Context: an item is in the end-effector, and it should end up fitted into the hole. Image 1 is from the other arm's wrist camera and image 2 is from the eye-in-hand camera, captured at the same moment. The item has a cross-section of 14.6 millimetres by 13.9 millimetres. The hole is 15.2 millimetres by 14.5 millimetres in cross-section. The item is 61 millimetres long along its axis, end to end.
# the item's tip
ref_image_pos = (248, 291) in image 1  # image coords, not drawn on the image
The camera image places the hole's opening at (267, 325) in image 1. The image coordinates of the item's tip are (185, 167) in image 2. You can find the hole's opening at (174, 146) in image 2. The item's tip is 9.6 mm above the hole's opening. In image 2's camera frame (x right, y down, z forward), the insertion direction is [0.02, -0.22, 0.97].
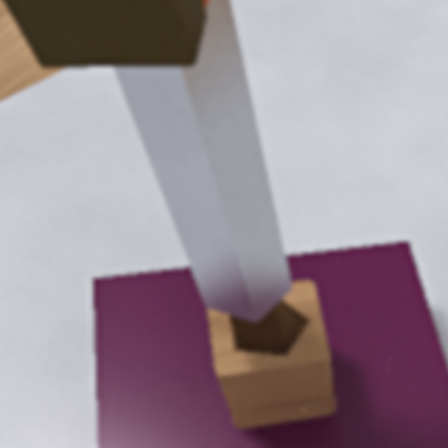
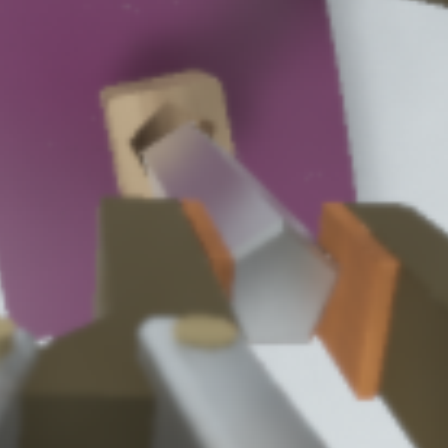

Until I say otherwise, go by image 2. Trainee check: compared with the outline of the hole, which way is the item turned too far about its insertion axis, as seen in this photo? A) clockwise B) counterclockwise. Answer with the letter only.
A
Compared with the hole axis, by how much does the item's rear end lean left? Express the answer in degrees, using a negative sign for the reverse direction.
-1
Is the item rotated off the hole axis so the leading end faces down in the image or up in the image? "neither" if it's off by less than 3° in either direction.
neither
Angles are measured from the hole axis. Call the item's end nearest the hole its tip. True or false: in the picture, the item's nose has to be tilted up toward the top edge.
False
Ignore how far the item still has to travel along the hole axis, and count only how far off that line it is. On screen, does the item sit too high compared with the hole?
No
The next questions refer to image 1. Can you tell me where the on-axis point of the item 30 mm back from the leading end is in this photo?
(202, 137)
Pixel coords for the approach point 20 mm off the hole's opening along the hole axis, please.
(249, 244)
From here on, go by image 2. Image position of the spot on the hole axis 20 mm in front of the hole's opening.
(192, 167)
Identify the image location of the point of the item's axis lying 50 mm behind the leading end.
(253, 259)
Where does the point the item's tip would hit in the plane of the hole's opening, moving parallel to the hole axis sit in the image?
(177, 157)
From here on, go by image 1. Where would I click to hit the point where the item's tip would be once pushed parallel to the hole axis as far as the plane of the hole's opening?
(256, 327)
